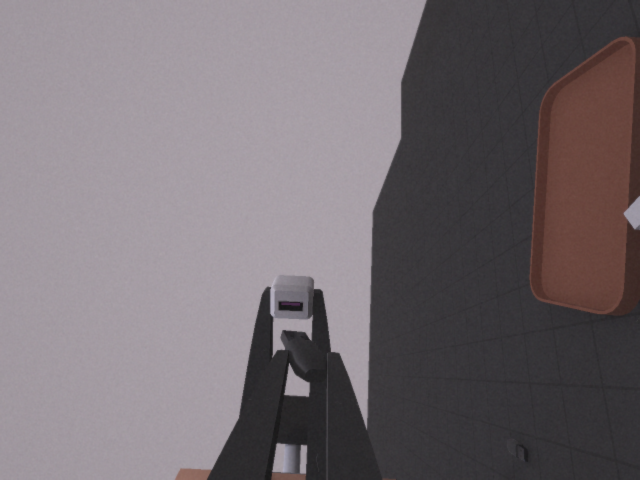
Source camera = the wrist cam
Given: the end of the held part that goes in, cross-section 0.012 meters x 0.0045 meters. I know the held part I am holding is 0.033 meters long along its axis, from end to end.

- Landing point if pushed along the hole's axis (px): (295, 322)
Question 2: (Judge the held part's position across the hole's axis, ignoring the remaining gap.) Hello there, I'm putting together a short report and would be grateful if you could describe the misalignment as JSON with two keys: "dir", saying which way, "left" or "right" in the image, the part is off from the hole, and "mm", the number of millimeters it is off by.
{"dir": "right", "mm": 4.0}
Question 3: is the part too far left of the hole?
no
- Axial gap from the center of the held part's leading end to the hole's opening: 13.0 mm
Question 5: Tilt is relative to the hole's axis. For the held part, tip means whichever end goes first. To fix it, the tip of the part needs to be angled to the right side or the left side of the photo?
It needs to be angled to the right side.
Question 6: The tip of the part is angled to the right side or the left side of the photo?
It is angled to the left side.
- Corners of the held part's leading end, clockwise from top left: (282, 329), (305, 331), (302, 340), (279, 338)
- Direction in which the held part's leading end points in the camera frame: [-0.35, -0.26, 0.90]
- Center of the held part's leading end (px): (292, 334)
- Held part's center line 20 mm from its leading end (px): (305, 357)
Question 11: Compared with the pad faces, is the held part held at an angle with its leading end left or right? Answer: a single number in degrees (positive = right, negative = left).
-22
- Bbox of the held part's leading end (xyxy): [279, 329, 305, 340]
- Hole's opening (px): (290, 306)
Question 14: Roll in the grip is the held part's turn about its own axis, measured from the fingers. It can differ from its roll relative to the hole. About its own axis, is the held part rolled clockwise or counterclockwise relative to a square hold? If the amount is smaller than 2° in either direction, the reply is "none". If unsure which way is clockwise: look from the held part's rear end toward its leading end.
Clockwise
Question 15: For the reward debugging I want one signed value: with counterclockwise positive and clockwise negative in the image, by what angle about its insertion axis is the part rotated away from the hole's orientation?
-14°
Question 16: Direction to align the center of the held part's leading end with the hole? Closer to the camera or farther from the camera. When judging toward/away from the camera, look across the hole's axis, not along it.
Closer
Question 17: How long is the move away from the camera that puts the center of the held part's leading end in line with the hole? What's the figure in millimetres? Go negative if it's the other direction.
-8.2
